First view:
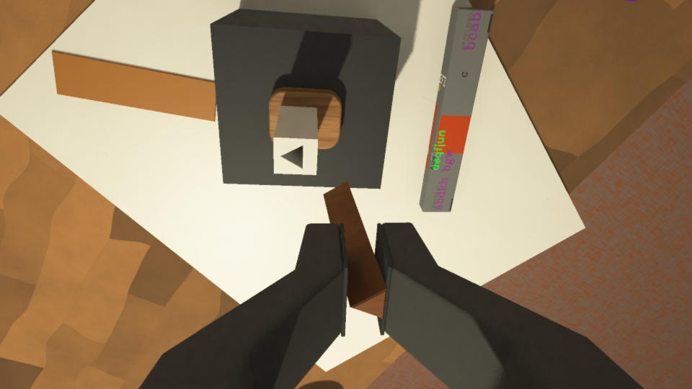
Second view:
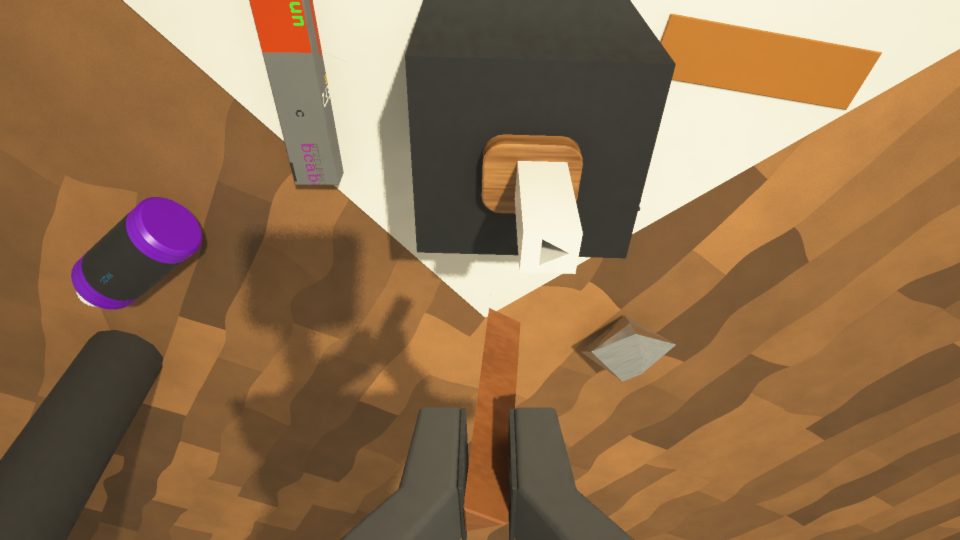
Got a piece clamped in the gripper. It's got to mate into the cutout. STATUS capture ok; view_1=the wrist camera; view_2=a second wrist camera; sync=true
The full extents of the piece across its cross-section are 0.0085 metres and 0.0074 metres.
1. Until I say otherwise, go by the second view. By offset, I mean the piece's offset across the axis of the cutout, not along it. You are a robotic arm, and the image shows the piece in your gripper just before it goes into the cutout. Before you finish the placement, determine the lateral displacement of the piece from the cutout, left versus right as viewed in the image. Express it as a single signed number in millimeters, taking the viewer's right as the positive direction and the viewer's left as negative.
-14.0 mm
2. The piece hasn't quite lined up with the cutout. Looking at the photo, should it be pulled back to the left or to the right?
It should be pulled back to the right.
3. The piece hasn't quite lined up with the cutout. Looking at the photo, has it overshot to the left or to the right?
It has overshot to the left.
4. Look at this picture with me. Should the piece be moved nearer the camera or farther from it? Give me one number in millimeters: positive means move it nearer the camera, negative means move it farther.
-2.0 mm
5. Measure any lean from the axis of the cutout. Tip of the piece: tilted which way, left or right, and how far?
5.2° to the right
